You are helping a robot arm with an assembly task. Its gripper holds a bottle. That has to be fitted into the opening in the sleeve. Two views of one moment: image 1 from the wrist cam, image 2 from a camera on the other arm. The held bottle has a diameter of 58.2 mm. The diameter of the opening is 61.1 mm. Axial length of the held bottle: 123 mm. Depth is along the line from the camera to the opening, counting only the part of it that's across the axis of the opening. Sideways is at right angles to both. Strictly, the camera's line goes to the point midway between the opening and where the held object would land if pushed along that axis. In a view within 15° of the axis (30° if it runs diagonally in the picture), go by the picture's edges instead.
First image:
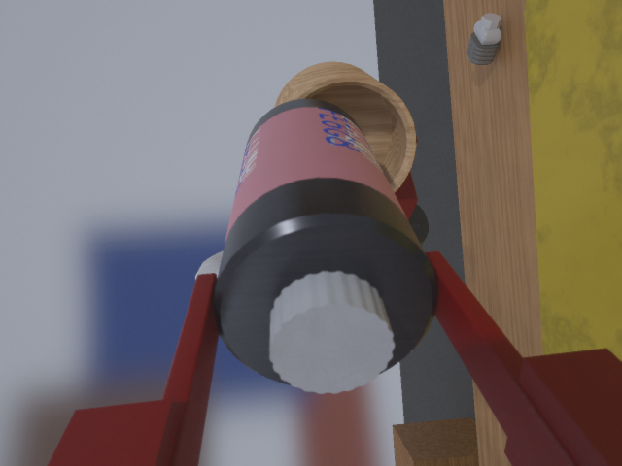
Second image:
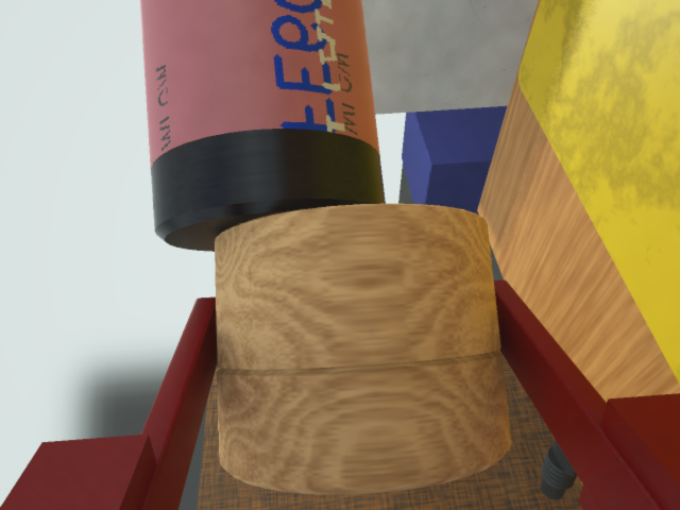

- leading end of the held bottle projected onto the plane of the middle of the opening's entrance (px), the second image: (276, 241)
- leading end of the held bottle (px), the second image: (276, 234)
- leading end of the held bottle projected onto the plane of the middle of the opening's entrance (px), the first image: (306, 158)

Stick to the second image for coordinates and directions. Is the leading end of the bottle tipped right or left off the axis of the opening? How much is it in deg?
right, 3°

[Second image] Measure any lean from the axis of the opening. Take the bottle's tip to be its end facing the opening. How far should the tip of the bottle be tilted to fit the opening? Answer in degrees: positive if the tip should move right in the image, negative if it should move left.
-3°
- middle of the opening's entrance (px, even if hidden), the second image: (350, 238)
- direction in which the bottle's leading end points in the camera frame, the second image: [0.11, 0.99, -0.11]

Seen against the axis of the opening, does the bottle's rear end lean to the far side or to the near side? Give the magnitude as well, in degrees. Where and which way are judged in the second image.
near side, 2°

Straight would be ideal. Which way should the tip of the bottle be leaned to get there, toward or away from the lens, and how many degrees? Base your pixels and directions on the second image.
Toward the lens, 2°
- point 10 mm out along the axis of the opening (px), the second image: (348, 202)
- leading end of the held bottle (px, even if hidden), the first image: (306, 159)
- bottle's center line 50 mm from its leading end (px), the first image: (313, 207)
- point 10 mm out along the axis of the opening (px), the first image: (349, 158)

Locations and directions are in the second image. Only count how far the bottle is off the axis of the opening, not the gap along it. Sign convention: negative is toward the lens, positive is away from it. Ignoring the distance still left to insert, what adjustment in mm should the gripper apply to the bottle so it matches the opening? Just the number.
1.6

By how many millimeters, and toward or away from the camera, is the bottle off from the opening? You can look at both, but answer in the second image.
1.6 mm toward the camera.
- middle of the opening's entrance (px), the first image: (346, 151)
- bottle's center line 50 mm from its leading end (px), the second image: (259, 53)
